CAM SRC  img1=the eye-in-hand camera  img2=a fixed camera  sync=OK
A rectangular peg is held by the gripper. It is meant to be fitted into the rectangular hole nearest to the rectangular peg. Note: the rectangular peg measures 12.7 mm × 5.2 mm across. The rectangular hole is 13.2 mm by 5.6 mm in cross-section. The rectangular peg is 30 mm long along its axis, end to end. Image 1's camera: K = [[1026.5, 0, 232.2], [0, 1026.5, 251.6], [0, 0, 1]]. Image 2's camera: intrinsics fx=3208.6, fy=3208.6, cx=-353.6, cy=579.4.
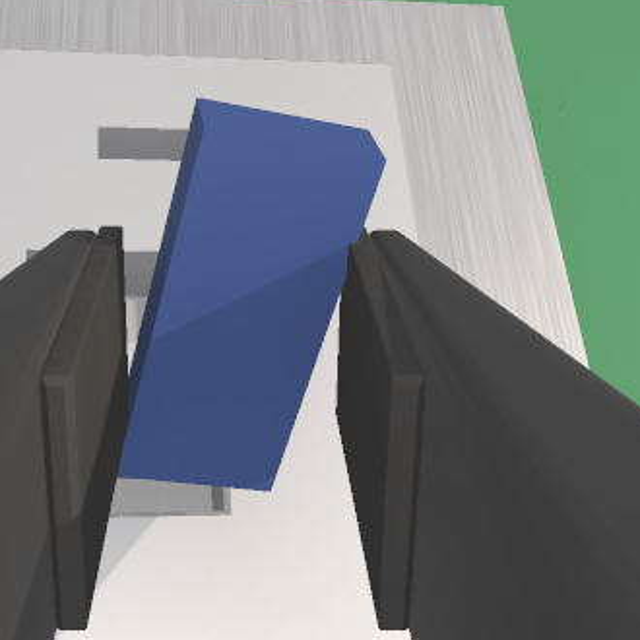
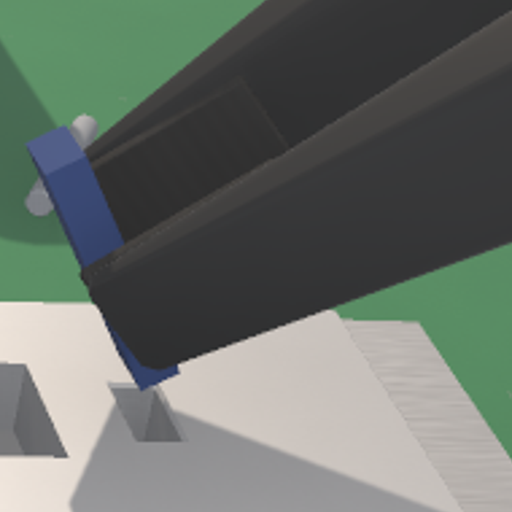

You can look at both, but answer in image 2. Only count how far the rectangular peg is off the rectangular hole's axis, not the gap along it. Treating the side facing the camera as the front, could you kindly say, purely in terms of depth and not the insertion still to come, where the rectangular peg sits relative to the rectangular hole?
Behind it
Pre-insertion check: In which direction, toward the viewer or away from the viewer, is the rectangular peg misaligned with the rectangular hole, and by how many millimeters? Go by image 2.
Away from the viewer, 3 mm
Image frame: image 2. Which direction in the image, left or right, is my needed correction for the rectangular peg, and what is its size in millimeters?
Right, 1 mm
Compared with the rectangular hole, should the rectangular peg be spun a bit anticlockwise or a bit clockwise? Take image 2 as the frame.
anticlockwise
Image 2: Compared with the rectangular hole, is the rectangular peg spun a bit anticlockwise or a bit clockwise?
clockwise
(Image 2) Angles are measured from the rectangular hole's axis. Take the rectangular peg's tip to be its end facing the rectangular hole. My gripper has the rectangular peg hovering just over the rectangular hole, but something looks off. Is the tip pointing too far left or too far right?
Too far right.
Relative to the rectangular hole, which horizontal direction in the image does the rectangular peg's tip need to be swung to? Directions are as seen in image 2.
Left
